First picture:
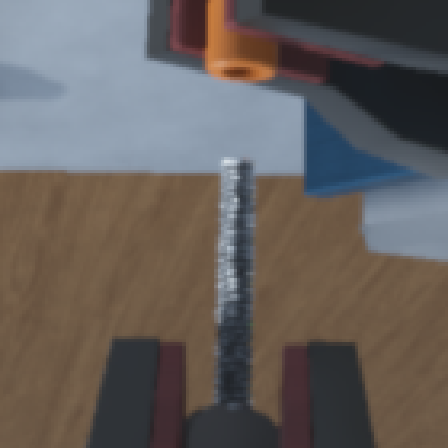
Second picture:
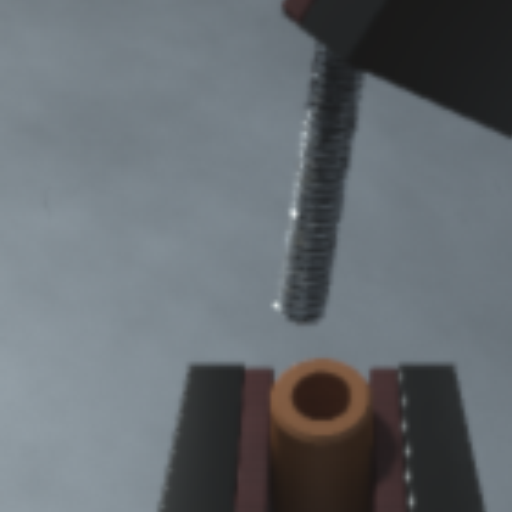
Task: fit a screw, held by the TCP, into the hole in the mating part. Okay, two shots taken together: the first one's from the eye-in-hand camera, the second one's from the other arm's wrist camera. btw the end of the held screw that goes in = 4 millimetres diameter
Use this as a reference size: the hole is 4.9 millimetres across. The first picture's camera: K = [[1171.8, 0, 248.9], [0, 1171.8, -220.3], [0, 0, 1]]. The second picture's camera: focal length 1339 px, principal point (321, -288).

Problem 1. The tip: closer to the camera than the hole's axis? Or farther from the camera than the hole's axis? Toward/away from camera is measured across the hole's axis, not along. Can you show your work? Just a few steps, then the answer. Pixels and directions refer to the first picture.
The first picture: tip at (238, 164), hole at (242, 73)
The second picture: tip at (300, 309), hole at (321, 395)
Let g be the gap along the axis, d the offset away from the first picture's camera, and s the offset to the right in the first picture
s ≈ -0.2 mm
In the first picture it looks 9.9 mm out along the axis: 0.96 g + 0.26 d = 9.9
In the second picture it looks -1.6 mm across the axis (right is positive): -0.8 d + 0.6 s = -1.6
Solving: g = 9.8 mm, d = 1.8 mm
Final answer: Farther
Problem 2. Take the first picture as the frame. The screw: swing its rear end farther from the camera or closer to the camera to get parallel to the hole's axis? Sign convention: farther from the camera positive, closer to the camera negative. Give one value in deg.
10
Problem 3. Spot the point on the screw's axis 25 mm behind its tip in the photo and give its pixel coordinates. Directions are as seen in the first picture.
(232, 411)
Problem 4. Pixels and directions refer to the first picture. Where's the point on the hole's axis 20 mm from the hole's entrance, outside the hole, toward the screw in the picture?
(238, 259)
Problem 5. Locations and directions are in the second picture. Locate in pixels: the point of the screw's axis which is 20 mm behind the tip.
(337, 76)
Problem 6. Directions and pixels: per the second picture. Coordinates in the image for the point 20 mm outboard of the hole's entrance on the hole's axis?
(321, 192)
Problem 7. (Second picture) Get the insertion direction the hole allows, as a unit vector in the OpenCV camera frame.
[0.00, 0.94, 0.35]
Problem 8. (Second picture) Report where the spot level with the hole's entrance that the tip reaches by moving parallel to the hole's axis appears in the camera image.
(301, 406)
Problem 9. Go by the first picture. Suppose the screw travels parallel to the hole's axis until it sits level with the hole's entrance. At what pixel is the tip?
(240, 77)
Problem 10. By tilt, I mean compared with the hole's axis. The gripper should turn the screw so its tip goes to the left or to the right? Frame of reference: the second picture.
So the tip goes to the right.
